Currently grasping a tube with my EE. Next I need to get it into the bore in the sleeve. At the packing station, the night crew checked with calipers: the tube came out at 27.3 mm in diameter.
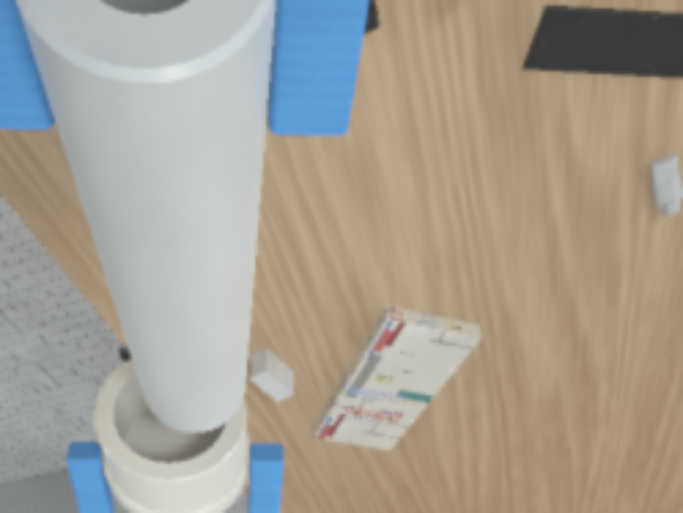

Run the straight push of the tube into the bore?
Not yet. Swing the tube's tail end 13.0° away from the viewer, pivoting on its tip. Shift the tube 7.3 mm to the left. Then push it straight in.
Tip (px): (194, 382)
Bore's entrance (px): (170, 412)
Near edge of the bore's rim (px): (176, 462)
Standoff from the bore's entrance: 12.6 mm
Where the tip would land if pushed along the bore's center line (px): (196, 408)
